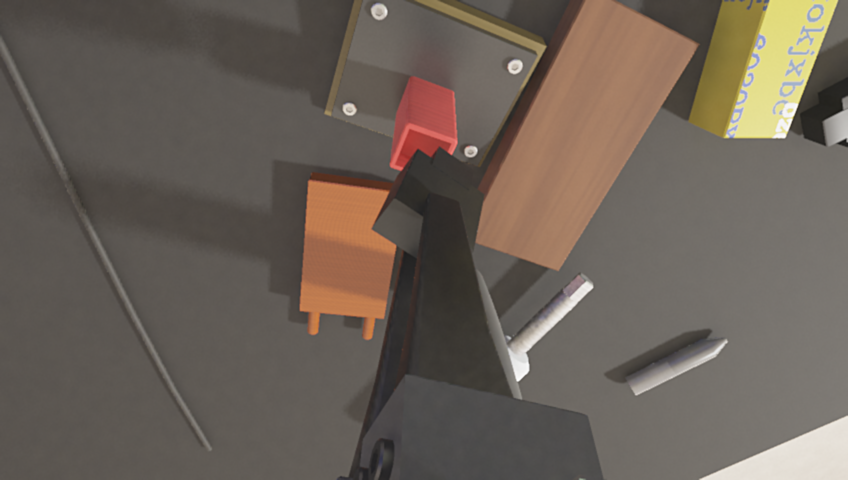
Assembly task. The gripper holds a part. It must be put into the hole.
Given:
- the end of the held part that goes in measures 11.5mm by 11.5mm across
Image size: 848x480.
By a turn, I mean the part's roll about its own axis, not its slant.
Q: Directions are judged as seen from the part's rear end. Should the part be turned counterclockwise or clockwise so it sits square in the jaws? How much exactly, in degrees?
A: Counterclockwise, 12 deg

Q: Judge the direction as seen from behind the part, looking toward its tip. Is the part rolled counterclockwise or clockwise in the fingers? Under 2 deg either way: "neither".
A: Clockwise

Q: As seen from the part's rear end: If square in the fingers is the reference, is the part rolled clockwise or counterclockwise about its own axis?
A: Clockwise
